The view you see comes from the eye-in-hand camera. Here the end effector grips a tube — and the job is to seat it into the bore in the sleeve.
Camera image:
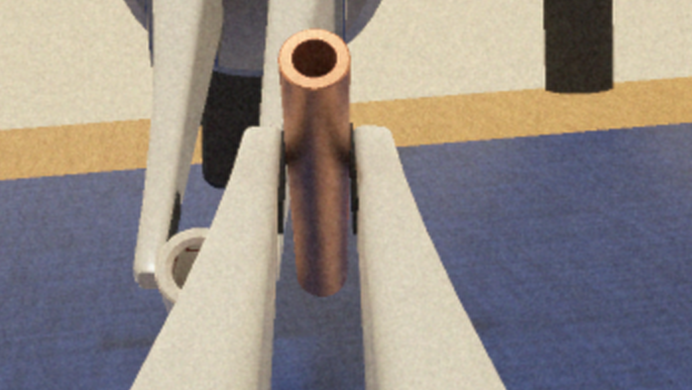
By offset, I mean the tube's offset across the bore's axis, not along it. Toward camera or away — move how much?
4.7 mm away from the camera.

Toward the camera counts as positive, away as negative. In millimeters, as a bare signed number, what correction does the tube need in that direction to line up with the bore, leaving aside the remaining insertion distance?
-4.7

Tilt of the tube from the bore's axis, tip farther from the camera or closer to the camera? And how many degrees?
0°
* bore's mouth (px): (197, 266)
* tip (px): (322, 272)
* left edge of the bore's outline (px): (170, 271)
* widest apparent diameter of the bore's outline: 54 px
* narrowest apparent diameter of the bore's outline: 49 px
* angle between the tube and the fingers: 51°
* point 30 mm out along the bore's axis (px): (174, 185)
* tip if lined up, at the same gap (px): (197, 266)
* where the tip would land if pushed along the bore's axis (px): (322, 273)
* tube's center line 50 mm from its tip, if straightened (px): (316, 121)
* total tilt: 0°
